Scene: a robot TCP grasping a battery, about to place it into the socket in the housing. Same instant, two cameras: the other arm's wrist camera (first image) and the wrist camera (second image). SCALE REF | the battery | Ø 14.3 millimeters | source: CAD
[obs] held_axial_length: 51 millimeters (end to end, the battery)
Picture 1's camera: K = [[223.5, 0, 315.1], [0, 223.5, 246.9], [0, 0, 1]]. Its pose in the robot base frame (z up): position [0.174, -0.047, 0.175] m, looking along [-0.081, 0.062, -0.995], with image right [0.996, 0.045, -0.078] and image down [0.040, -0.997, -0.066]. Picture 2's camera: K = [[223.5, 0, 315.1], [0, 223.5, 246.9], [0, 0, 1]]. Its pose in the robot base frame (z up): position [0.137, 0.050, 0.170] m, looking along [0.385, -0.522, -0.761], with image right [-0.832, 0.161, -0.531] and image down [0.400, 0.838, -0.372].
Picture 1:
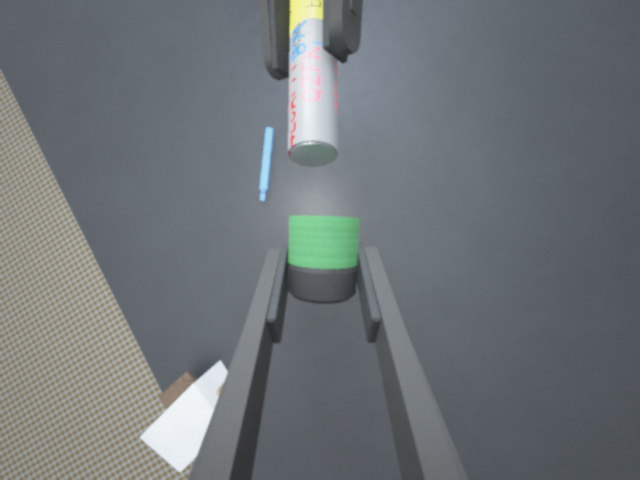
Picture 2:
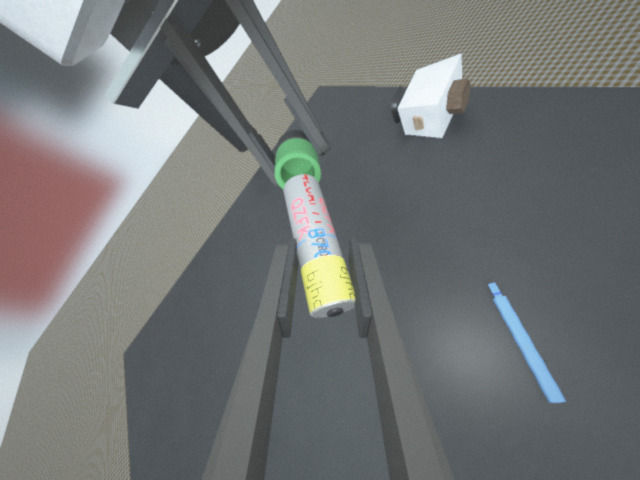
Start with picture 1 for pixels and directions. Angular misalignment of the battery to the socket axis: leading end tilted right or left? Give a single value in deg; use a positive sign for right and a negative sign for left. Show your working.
Leading end at (312, 156)
30 mm back along its center line: (313, 61)
If it were straight, that would be at (316, 43)
The difference has a component of 3.1 px left
At about 3.47 px/mm, that's 3.1 / 3.47 = 0.9 mm
Its rear end leans asin(0.9 / 30) = 2° that way, so its leading end points right
Answer: 2
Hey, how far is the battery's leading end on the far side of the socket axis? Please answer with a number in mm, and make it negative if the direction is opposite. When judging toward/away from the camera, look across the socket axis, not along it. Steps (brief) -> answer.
Picture 1: leading end at (312, 156), socket at (324, 217)
Picture 2: leading end at (301, 188), socket at (297, 175)
Let g be the gap along the axis, d the offset away from picture 1's camera, and s the offset to the right in picture 1
s ≈ -4.0 mm
In picture 1 it looks 17.4 mm out along the axis: 1.0 g - 0.04 d = 17.4
In picture 2 it looks 5.1 mm out along the axis: 0.54 g + 0.66 d + 0.53 s = 5.1
Solving: g = 17.3 mm, d = -3.2 mm
Answer: -3.2
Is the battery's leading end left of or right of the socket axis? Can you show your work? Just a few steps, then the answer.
Leading end at (312, 156), socket at (324, 217)
Gap along the axis ≈ 17.2 mm
Pushed straight in, it lands at (311, 216)
Its miss has a component of 13.2 px left
Scale that way ≈ 3.33 px/mm
Offset = 13.2 / 3.33 = 4.0 mm
Answer: Left
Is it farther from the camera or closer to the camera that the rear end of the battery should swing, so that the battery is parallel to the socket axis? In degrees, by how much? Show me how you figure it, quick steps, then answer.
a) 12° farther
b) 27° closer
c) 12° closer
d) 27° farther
Leading end at (312, 156)
30 mm back along its center line: (313, 61)
If it were straight, that would be at (316, 43)
The difference has a component of 16.3 px farther from the camera
At about 2.7 px/mm, that's 16.3 / 2.7 = 6.0 mm
Its rear end leans asin(6.0 / 30) = 12° that way, so its leading end points closer to the camera
Answer: c
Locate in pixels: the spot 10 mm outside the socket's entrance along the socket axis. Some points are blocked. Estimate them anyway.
(325, 184)
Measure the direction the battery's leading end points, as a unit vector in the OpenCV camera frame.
[0.00, 0.99, -0.11]
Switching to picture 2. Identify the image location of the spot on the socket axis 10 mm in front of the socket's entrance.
(298, 188)
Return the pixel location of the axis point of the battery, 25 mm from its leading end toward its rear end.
(315, 239)
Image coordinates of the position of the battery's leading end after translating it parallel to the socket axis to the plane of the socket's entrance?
(299, 165)
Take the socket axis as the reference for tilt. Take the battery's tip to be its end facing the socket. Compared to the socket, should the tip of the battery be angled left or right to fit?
Right.
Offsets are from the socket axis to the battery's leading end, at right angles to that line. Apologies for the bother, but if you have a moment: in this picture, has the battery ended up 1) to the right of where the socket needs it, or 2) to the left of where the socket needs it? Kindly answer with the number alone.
1
